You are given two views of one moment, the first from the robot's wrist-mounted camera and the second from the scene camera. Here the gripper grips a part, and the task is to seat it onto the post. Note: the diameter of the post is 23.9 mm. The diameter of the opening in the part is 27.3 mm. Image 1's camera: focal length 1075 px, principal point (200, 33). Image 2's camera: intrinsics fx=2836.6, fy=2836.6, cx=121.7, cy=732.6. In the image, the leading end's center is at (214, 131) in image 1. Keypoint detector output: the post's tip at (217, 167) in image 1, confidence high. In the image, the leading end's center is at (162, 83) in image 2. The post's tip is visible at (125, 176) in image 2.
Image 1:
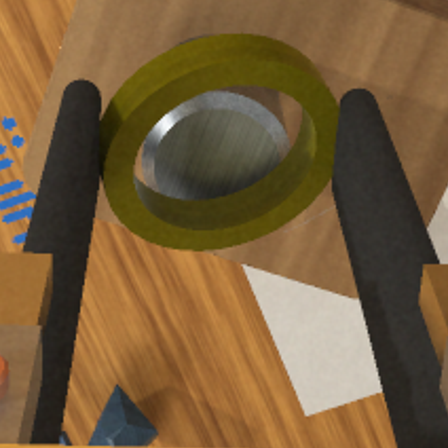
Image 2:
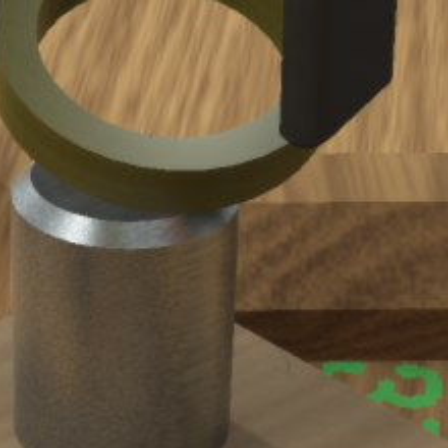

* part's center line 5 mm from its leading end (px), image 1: (223, 153)
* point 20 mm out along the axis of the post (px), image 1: (221, 229)
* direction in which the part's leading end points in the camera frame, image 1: [-0.25, -0.56, 0.79]
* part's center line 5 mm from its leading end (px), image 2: (167, 48)
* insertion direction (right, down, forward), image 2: [-0.02, 0.79, 0.62]
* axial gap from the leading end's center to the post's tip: 6.6 mm
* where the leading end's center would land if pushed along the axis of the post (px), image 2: (160, 140)
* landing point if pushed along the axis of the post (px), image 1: (213, 114)

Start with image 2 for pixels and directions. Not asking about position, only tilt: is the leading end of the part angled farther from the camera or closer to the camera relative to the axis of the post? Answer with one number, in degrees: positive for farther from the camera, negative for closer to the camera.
21

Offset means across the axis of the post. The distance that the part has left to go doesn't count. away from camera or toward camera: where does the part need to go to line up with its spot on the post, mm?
toward camera, 8.2 mm

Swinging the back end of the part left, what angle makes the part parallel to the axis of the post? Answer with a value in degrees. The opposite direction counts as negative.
5

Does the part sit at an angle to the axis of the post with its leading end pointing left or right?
left
